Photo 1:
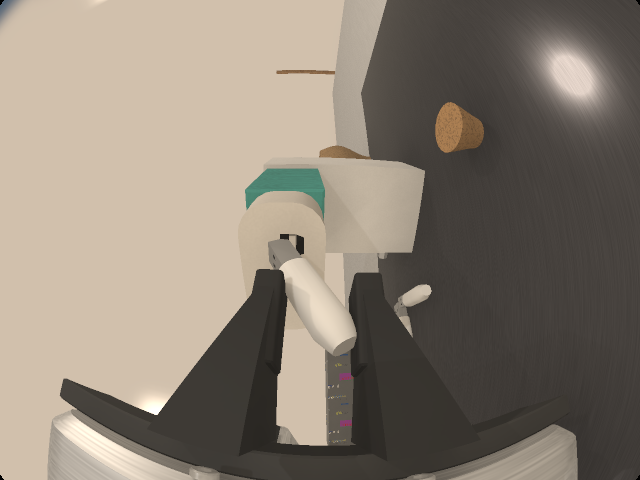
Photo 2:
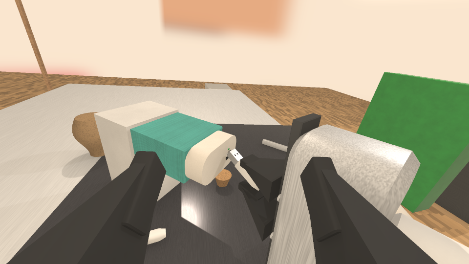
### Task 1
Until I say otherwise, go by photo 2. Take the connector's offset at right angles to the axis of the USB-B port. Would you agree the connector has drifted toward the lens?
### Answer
Yes
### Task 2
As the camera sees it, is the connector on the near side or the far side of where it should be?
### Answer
the near side
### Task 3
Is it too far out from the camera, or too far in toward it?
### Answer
Too far in toward the camera, 3 mm.
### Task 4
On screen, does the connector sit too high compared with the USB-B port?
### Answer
Yes
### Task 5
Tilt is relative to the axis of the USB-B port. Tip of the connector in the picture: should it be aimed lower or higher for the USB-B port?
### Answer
lower
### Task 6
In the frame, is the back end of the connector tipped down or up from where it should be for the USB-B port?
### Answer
down
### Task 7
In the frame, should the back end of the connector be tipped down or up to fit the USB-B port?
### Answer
up
